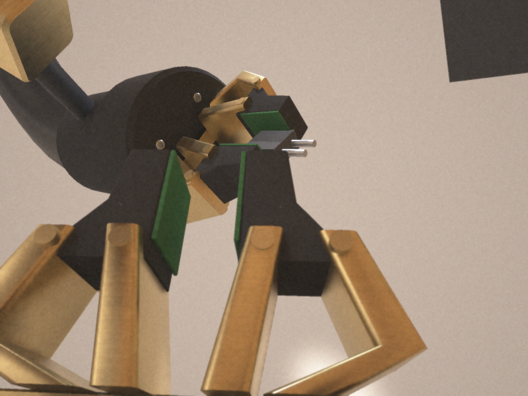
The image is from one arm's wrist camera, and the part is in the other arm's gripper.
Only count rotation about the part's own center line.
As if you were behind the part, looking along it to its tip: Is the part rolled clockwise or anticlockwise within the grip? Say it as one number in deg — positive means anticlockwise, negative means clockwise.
16.8
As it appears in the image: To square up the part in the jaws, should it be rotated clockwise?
no
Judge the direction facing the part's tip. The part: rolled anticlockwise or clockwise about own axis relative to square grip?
clockwise
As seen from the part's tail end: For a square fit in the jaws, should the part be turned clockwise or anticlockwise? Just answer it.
clockwise
